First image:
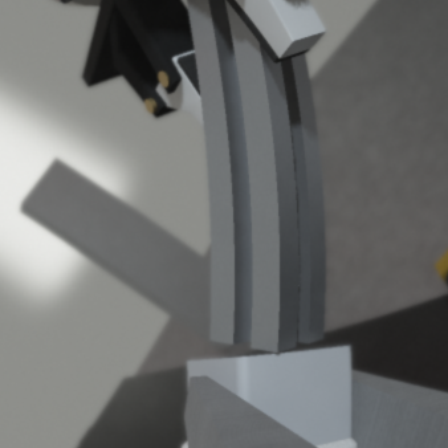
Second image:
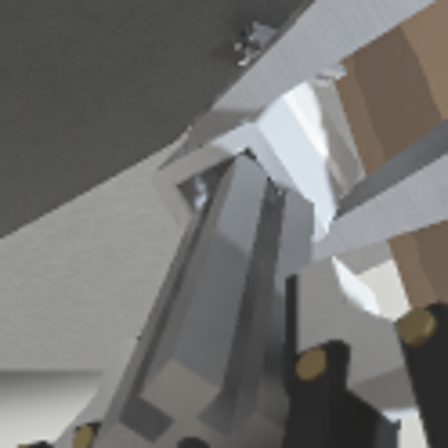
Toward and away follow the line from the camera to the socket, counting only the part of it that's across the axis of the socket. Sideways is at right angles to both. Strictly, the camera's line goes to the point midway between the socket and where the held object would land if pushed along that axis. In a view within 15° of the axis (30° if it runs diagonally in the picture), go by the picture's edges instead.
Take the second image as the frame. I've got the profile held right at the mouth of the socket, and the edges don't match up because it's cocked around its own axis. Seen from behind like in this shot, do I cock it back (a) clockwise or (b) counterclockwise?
a
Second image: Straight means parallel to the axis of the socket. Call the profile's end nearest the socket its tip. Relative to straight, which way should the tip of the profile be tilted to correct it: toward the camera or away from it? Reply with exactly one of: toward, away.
toward
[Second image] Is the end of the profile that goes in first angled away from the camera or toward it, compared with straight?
away
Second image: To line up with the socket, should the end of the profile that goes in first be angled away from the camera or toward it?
toward
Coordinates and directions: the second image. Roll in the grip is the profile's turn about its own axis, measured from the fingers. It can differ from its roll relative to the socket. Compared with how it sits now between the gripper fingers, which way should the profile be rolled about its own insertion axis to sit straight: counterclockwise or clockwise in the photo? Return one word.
clockwise
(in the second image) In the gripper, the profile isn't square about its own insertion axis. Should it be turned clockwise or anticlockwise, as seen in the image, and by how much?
clockwise, 22°
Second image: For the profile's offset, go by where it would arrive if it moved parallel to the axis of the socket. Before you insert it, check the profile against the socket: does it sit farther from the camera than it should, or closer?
Closer
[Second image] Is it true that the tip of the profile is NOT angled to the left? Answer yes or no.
no
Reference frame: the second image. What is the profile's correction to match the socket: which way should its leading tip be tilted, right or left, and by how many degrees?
Right, 7 degrees
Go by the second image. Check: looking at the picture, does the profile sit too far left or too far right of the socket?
Too far right
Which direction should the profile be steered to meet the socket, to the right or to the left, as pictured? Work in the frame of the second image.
It should be steered to the left.
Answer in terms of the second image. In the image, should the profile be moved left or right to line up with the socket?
Left
